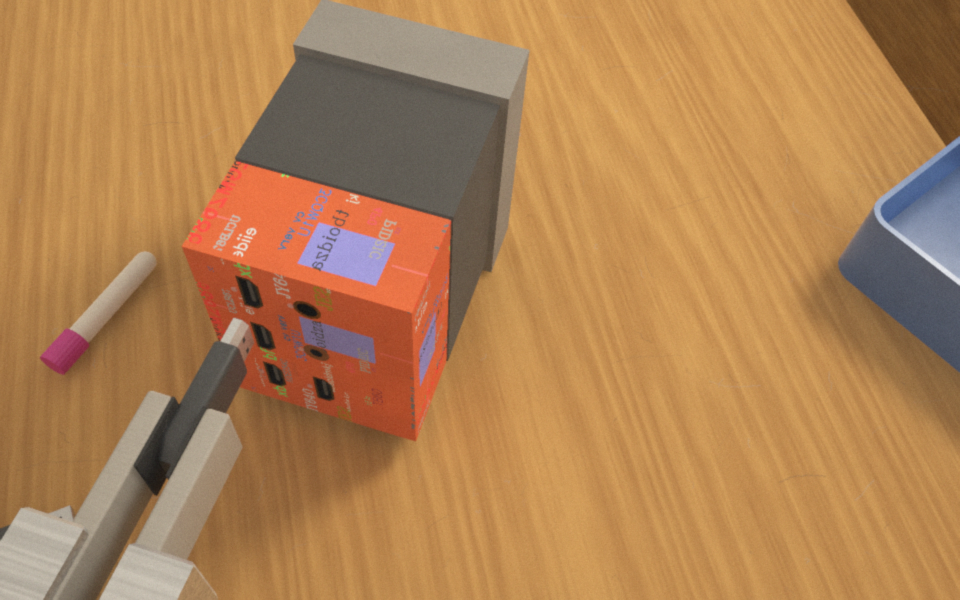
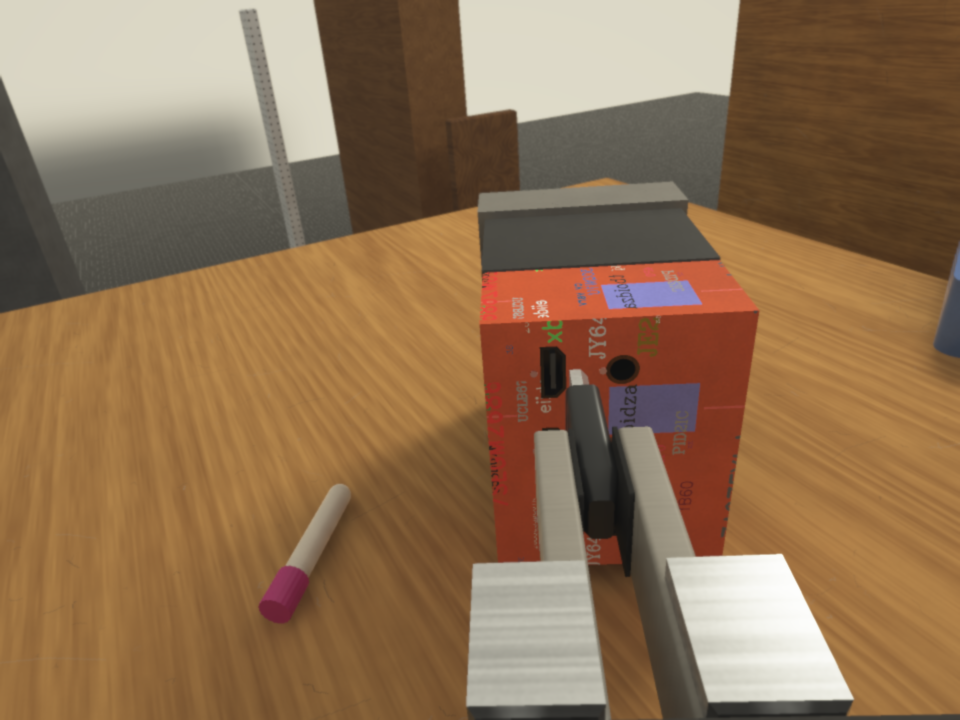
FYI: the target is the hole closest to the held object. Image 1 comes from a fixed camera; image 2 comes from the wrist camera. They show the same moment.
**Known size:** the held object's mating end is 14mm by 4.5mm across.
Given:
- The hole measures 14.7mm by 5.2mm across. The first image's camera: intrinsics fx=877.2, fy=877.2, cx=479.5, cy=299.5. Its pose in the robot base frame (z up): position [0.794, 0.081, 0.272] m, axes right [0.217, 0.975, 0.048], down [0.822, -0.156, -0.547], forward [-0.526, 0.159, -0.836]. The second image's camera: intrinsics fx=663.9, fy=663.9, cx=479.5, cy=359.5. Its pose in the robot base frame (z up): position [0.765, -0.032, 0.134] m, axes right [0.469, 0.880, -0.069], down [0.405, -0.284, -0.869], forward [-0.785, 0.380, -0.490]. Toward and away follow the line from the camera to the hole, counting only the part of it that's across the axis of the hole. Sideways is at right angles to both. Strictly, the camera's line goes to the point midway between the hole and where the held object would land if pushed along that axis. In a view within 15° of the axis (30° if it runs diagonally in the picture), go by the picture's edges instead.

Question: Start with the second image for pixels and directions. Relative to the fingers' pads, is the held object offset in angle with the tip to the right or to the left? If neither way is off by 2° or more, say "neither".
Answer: neither

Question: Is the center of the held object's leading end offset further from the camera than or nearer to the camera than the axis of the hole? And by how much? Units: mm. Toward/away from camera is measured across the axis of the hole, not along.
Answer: Nearer, 1.6 mm
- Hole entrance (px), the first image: (250, 293)
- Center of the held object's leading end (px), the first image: (245, 331)
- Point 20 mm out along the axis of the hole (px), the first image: (221, 345)
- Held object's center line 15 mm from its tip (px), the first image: (222, 373)
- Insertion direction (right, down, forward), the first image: [0.29, -0.79, 0.54]
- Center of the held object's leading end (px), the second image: (578, 392)
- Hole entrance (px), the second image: (553, 372)
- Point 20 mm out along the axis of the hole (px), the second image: (558, 413)
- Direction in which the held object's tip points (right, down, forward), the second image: [0.03, -0.50, 0.87]
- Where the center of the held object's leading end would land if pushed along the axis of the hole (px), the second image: (573, 364)
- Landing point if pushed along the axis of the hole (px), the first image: (265, 294)

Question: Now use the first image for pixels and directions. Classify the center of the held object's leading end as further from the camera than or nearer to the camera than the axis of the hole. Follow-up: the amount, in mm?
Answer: Nearer, 4.3 mm

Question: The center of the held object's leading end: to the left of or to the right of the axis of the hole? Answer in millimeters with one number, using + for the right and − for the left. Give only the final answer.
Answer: 4.1

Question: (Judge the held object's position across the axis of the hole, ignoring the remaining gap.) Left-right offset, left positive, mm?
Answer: -4.1 mm
